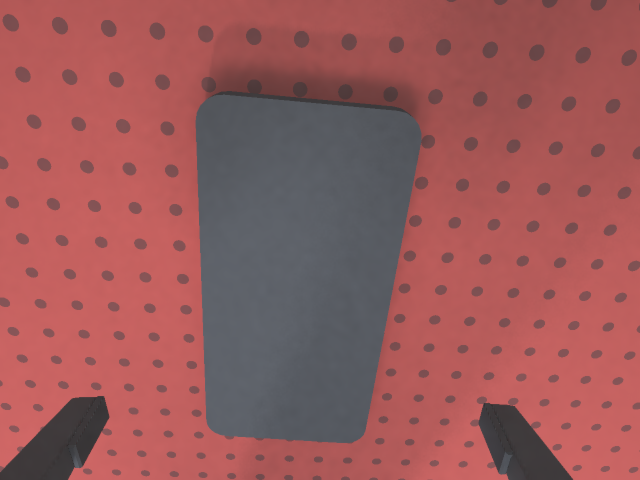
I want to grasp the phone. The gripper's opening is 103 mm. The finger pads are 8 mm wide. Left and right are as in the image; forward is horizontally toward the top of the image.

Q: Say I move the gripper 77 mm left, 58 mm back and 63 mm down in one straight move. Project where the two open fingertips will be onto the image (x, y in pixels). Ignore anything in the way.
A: (29, 391) and (250, 395)

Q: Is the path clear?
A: No.
